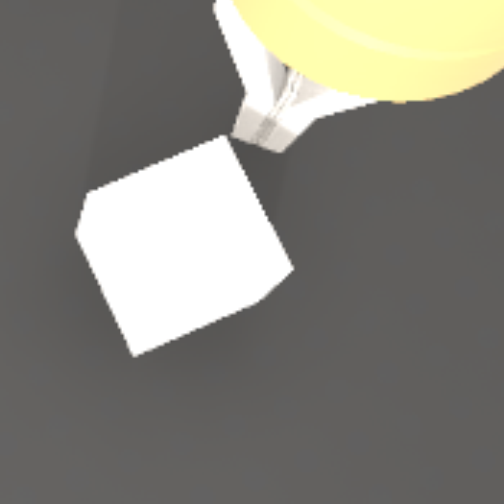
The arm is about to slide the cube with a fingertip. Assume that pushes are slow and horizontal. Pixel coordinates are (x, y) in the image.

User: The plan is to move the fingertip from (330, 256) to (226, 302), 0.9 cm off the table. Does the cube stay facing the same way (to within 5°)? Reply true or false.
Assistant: false
